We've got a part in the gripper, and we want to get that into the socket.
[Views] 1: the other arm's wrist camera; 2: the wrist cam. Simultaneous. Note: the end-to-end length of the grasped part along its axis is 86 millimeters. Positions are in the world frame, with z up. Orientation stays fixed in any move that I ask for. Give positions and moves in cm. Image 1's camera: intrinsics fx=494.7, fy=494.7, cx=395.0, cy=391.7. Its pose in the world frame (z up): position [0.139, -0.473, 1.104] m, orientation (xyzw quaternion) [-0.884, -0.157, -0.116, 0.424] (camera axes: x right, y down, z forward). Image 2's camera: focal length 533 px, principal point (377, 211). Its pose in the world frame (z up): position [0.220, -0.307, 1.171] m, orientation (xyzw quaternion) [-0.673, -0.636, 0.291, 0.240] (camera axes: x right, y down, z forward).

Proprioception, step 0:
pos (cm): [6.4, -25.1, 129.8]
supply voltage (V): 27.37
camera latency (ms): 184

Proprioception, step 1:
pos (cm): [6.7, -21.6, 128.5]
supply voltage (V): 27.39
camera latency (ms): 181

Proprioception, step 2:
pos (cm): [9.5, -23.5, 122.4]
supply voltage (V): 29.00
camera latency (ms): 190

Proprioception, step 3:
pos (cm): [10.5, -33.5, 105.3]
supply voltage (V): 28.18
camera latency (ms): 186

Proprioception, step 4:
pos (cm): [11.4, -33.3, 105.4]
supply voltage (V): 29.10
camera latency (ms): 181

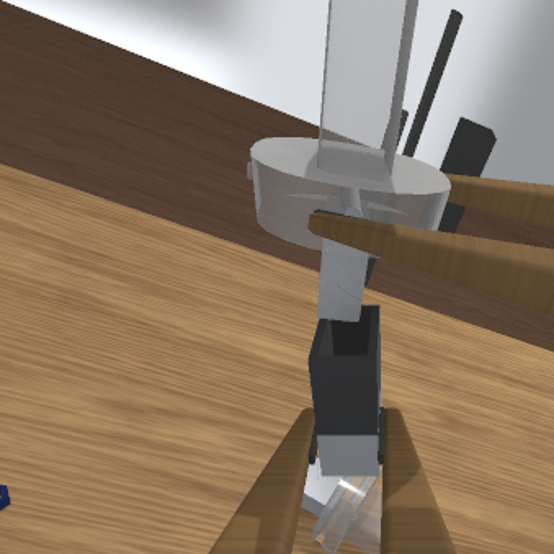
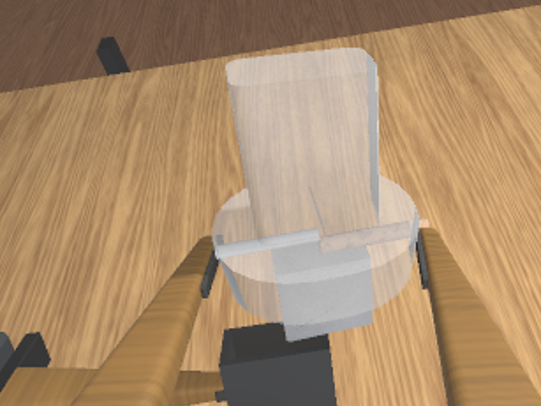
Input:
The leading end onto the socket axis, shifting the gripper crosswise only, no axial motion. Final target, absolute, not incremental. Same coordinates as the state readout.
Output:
[12.1, -34.9, 105.7]
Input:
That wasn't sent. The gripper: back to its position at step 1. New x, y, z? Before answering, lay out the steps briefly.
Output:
Now at [11.4, -33.3, 105.4]
Move by [-4.7, 11.7, 23.1]
x: 11.4 - 4.7 = 6.7
y: -33.3 + 11.7 = -21.6
z: 105.4 + 23.1 = 128.5
So: [6.7, -21.6, 128.5]
